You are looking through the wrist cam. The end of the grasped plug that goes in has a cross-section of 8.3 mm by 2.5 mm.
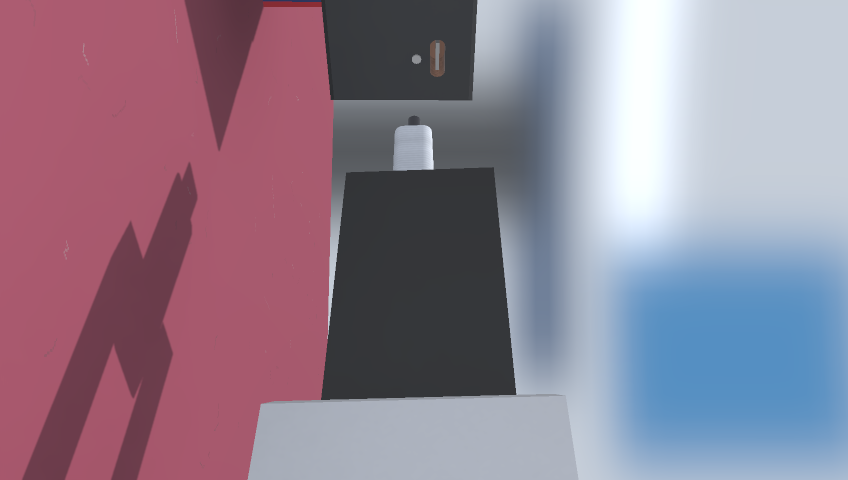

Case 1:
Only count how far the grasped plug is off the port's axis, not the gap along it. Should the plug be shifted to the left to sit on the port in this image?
No
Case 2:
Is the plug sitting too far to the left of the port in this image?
Yes
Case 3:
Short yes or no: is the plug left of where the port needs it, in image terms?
Yes
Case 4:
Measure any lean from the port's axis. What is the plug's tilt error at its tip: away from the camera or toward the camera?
The tip is off by 4° away from the camera.
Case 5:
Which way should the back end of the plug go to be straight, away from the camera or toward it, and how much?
Away from the camera, 4 degrees.
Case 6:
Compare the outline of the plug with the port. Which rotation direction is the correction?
Clockwise
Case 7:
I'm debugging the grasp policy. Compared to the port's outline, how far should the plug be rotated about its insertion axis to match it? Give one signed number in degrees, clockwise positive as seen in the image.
3°
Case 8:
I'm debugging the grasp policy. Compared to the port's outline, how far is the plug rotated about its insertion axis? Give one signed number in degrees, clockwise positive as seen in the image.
-3°
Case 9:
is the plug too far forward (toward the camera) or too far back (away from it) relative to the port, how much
too far back, 3 mm
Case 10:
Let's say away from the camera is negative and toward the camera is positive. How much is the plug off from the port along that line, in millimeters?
-3 mm
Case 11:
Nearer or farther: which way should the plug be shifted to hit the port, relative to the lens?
Nearer
